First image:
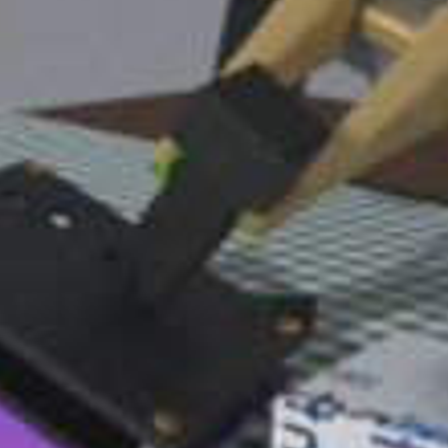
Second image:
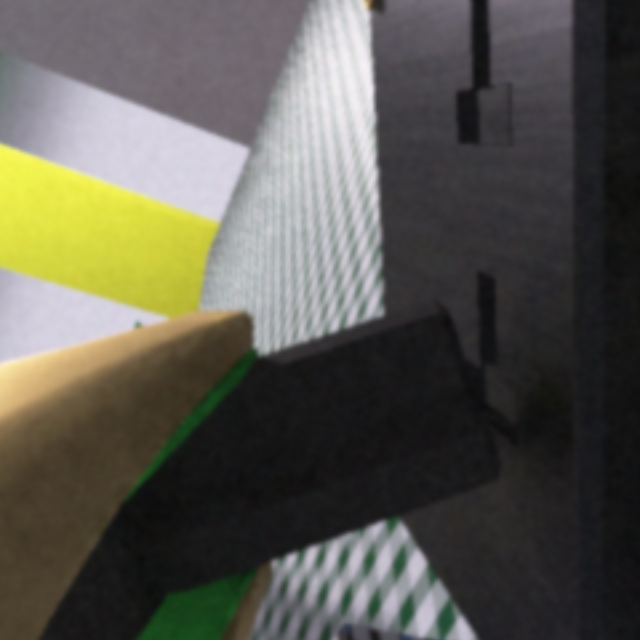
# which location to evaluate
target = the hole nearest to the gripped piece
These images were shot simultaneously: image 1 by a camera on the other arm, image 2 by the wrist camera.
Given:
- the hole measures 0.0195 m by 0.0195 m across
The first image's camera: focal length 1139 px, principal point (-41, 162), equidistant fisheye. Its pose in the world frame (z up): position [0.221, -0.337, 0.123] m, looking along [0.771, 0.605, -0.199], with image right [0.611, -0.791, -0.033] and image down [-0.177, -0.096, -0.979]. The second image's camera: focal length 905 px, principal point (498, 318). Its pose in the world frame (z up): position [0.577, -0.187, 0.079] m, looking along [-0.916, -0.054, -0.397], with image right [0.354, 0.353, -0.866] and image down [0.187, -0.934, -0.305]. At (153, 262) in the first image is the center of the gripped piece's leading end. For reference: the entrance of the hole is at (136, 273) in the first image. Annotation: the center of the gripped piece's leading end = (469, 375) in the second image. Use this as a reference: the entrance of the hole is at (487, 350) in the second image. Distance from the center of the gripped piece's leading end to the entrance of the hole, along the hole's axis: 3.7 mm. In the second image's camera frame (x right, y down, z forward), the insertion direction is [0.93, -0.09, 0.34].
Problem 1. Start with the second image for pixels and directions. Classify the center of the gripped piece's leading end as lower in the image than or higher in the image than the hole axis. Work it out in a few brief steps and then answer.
Leading end at (469, 375), hole at (487, 350)
Gap along the axis ≈ 3.7 mm
Pushed straight in, it lands at (497, 371)
Its miss has a component of 22.1 px toward the bottom of the picture
Scale that way ≈ 8.08 px/mm
Offset = 22.1 / 8.08 = 2.7 mm
Final answer: lower
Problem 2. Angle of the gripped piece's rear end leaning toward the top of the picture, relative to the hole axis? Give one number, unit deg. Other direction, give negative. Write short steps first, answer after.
Leading end at (469, 375)
30 mm back along its center line: (226, 458)
If it were straight, that would be at (210, 406)
The difference has a component of 55.6 px toward the bottom of the picture
At about 8.86 px/mm, that's 55.6 / 8.86 = 6.3 mm
Its rear end leans asin(6.3 / 30) = 12° that way, so its leading end points toward the top of the picture
Final answer: -12
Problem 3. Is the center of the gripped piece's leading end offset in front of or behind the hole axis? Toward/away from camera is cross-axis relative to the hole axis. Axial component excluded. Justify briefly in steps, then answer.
The second image: leading end at (469, 375), hole at (487, 350)
The first image: leading end at (153, 262), hole at (136, 273)
Let g be the gap along the axis, d the offset away from the second image's camera, and s the offset downward in the second image
s ≈ 2.7 mm
In the second image it looks 2.6 mm out along the axis: 0.94 g + 0.33 d = 2.6
In the first image it looks 4.5 mm out along the axis: 0.89 g - 0.45 d - 0.04 s = 4.5
Solving: g = 3.8 mm, d = -2.8 mm
Final answer: in front
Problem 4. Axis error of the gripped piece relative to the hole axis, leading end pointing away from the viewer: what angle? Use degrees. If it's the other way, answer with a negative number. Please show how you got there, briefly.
If it were straight, the gripped piece would be seen about 72° from end-on
It's seen about 86° from end-on
Its rear end leans 86 - 72 = 14° away from the viewer, so its leading end points toward the viewer
Final answer: -14
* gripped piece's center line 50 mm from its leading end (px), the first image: (252, 133)
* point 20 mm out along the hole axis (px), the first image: (164, 209)
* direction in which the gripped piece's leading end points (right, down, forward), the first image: [-0.37, 0.66, 0.65]
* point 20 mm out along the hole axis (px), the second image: (328, 368)
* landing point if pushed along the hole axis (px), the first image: (148, 273)
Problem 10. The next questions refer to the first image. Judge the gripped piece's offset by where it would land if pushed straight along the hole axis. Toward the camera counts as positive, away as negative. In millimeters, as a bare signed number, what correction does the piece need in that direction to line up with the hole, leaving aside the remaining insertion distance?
2.6
